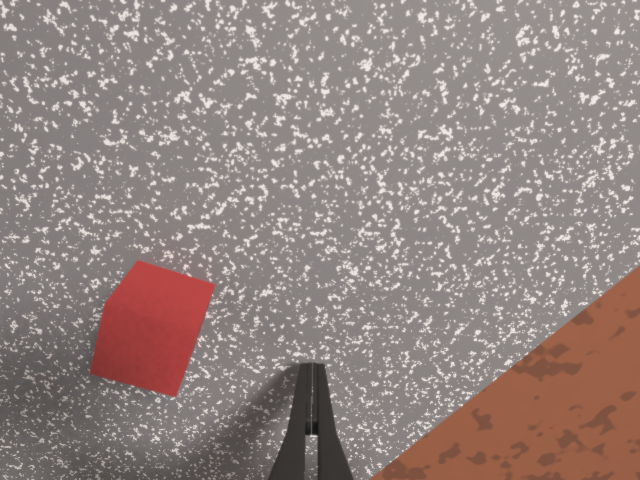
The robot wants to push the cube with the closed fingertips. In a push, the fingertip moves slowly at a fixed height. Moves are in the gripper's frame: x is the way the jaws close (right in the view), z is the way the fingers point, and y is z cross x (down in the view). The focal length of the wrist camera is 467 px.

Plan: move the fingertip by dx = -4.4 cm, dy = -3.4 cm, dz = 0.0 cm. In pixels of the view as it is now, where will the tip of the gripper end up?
[177, 285]

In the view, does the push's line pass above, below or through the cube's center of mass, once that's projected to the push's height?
Above it

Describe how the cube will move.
It slides, and turns counterclockwise by about 45° (seen from above).
